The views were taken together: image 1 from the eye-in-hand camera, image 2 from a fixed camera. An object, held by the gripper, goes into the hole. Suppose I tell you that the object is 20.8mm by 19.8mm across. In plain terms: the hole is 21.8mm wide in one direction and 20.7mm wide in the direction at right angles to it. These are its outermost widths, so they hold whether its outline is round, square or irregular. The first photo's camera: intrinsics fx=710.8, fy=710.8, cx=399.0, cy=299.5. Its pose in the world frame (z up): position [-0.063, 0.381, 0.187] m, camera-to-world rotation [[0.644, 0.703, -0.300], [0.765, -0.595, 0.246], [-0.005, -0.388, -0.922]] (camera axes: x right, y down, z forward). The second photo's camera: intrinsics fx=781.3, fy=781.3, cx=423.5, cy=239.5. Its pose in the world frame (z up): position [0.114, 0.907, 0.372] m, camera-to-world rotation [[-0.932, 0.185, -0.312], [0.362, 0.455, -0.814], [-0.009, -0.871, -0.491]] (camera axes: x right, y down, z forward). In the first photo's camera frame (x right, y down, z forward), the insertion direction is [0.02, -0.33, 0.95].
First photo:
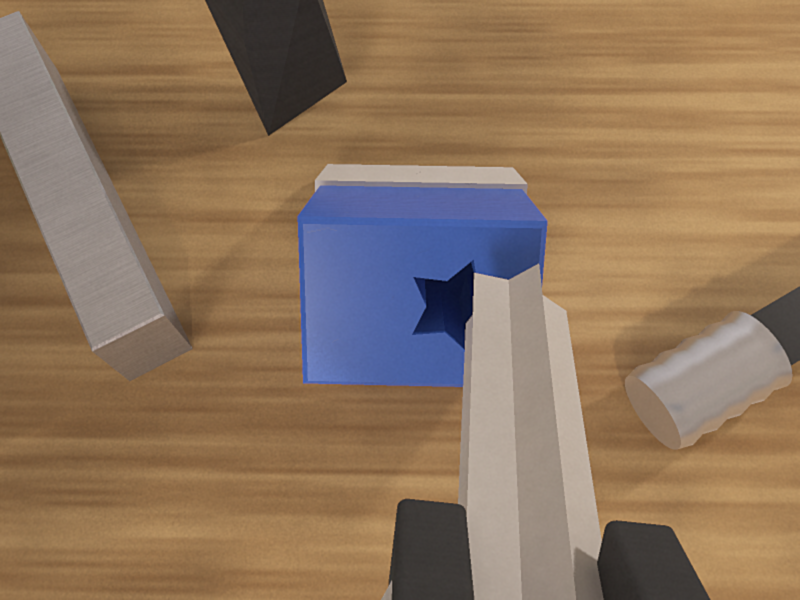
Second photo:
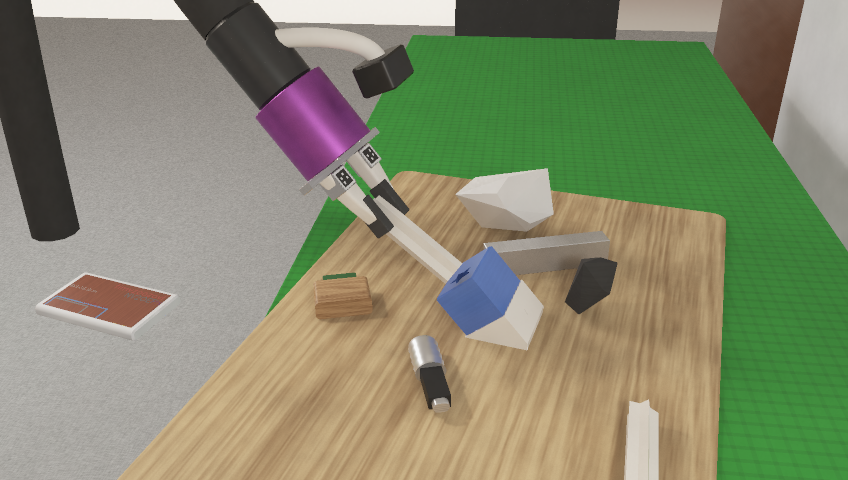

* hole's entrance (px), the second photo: x=461, y=276
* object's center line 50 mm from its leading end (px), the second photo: x=404, y=232
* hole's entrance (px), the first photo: x=454, y=307
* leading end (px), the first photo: x=512, y=304
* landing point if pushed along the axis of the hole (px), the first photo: x=508, y=292
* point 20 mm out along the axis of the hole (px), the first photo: x=460, y=342
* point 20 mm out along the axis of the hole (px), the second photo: x=445, y=257
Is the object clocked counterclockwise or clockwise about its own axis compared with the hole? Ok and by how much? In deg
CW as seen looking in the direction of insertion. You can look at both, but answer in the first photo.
clockwise, 5 degrees
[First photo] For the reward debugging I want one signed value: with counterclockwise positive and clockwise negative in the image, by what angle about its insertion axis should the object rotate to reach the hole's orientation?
5°
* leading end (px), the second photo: x=453, y=274
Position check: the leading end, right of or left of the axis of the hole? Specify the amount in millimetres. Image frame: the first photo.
right, 12.0 mm
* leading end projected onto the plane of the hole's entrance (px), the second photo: x=459, y=281
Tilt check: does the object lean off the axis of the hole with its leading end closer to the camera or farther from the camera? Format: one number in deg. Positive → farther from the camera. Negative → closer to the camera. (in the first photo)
-14
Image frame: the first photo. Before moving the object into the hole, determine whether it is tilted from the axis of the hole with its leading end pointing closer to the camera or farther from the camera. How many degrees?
closer, 14 degrees
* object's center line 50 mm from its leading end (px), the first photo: x=522, y=496
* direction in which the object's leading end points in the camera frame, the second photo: [0.77, 0.64, -0.06]
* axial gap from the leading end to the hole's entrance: 7.8 mm
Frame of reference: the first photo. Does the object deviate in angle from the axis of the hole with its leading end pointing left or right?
right
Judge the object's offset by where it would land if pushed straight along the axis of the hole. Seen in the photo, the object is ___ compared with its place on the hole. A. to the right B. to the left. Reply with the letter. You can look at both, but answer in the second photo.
B
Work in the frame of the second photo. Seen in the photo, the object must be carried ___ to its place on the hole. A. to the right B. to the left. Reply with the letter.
A
